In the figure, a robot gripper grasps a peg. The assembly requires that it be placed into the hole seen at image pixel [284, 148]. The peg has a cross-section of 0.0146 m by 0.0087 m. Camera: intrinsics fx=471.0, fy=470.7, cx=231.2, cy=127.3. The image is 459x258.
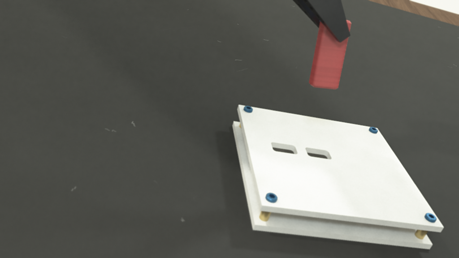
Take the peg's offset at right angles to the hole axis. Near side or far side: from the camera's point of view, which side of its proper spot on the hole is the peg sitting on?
Far side
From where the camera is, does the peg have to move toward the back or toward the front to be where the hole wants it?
front
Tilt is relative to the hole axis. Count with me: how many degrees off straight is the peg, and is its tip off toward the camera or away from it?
12 degrees, toward the camera.
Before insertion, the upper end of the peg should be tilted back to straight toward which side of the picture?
Right
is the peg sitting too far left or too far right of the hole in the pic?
too far right
